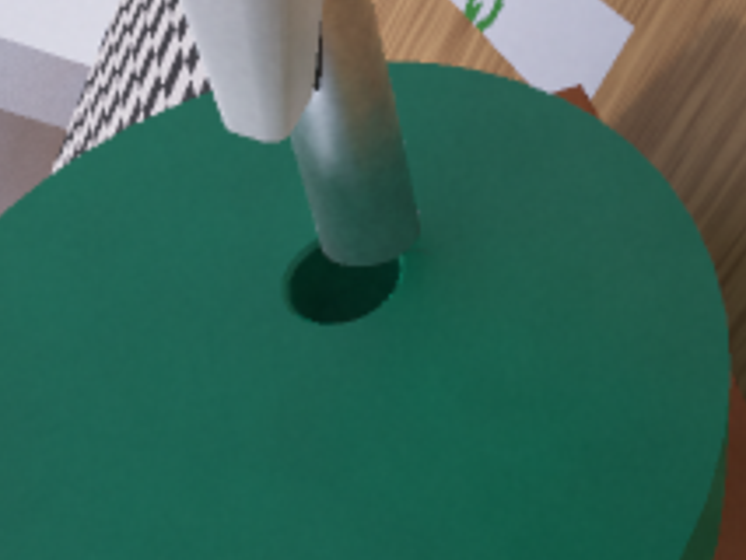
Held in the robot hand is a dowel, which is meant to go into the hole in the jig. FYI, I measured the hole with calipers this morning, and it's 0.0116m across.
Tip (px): (370, 233)
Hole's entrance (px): (342, 274)
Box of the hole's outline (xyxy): [286, 231, 398, 320]
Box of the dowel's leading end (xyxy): [320, 202, 420, 266]
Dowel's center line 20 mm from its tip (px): (326, 54)
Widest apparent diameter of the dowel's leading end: 101 px
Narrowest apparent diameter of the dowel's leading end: 60 px
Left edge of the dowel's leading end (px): (321, 248)
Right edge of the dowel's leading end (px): (418, 218)
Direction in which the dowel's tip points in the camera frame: [0.24, 0.76, 0.61]
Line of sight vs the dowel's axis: 53.5 degrees
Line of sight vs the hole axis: 45.5 degrees
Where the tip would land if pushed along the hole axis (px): (376, 248)
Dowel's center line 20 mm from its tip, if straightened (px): (307, 73)
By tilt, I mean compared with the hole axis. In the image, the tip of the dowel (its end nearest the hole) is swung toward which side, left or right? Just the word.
left
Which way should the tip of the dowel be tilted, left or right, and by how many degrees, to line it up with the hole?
Right, 6.2 degrees
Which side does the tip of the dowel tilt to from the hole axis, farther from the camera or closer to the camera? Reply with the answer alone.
Closer
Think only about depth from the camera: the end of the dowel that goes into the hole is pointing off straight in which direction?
Toward the camera
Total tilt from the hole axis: 8.6 degrees
